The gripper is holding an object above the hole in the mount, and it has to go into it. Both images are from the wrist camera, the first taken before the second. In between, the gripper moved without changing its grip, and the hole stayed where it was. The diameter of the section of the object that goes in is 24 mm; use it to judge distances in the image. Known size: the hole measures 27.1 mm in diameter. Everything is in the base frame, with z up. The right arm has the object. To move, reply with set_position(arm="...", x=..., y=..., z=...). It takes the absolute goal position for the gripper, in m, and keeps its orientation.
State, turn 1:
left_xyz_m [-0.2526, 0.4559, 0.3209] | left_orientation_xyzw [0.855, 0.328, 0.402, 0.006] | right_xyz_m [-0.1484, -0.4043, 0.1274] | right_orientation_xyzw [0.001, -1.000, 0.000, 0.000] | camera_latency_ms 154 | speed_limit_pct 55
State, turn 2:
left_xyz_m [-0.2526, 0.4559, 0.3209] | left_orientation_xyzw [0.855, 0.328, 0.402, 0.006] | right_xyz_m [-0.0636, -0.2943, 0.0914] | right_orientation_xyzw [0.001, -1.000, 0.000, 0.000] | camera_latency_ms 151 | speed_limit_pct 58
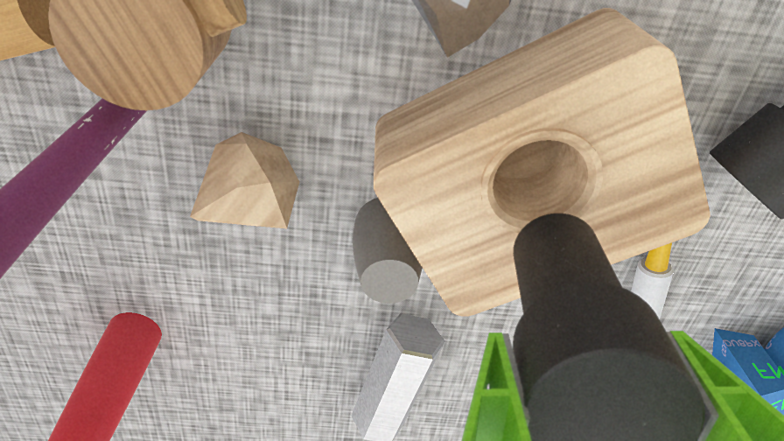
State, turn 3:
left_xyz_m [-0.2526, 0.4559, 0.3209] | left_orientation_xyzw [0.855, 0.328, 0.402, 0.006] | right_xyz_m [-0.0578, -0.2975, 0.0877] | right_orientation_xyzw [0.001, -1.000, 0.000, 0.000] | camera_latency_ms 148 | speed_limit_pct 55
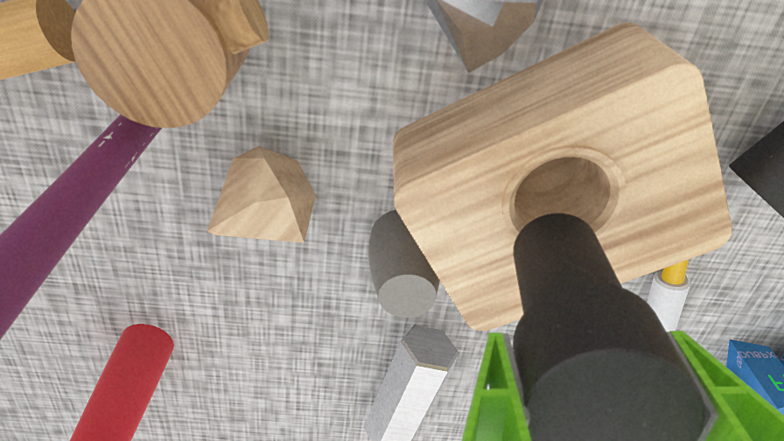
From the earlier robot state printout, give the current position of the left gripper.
[-0.2526, 0.4559, 0.3209]
